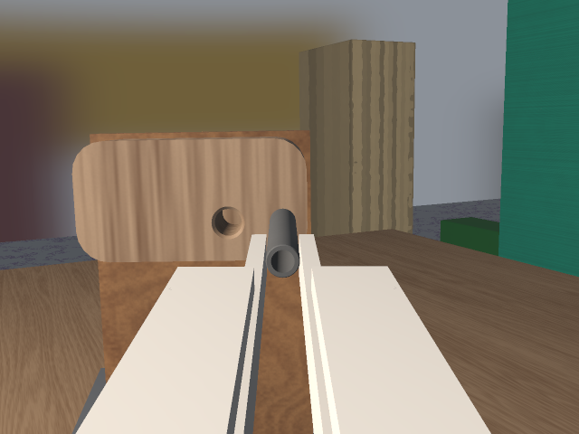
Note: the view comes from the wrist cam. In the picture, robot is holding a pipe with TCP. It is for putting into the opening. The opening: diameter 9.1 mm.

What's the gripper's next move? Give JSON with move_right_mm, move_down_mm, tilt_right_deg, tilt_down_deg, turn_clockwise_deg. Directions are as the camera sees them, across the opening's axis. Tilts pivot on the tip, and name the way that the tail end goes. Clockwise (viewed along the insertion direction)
{"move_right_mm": -18.3, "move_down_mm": 1.8, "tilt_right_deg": -1, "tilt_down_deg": -2, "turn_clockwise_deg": 0}
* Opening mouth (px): [228, 222]
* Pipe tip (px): [282, 221]
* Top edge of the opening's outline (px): [227, 209]
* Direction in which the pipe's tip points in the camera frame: [-0.01, -0.19, 0.98]
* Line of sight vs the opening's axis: 11 deg
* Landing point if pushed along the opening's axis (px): [283, 217]
